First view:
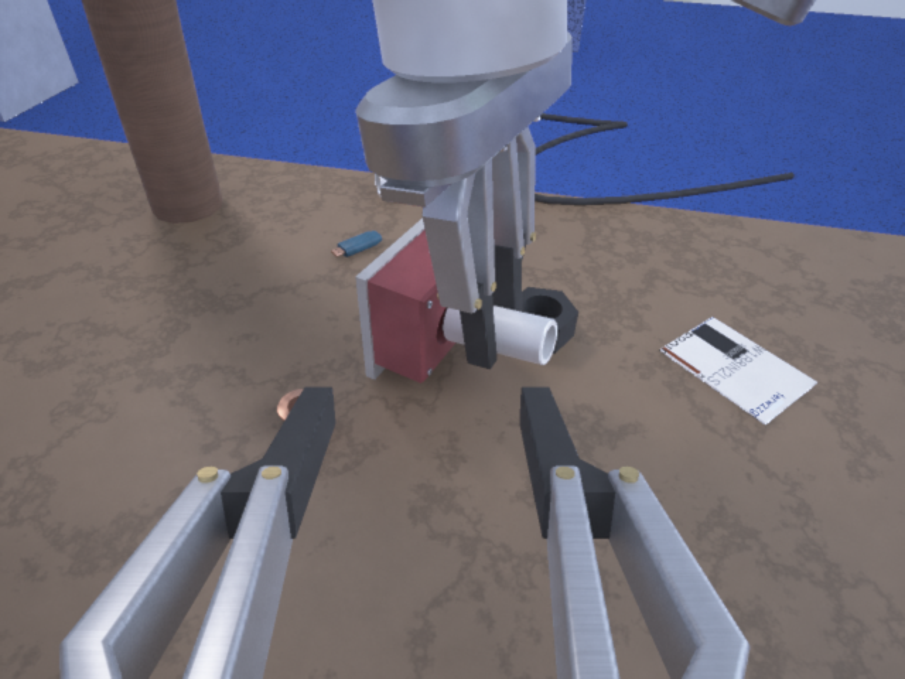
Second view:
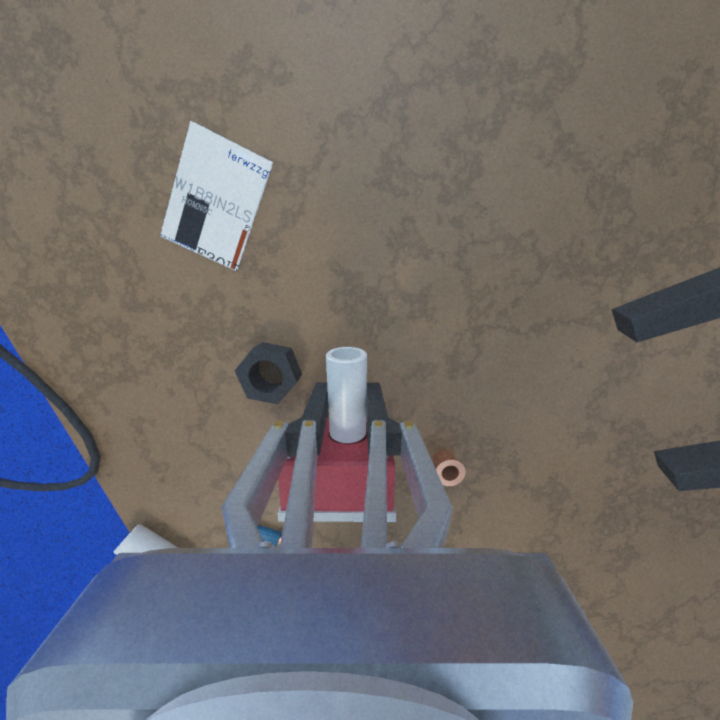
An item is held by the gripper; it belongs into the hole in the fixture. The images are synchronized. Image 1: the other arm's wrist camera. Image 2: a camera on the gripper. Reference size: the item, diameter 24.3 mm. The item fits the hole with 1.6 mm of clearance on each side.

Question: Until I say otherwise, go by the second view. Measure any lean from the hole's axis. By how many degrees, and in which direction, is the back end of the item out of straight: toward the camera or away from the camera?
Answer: 8.2°, toward the camera
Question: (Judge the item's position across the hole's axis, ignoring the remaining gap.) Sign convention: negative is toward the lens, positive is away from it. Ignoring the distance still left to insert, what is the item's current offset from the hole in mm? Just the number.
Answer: -3
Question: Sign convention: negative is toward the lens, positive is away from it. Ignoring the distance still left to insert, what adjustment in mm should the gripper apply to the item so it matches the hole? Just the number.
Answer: 3
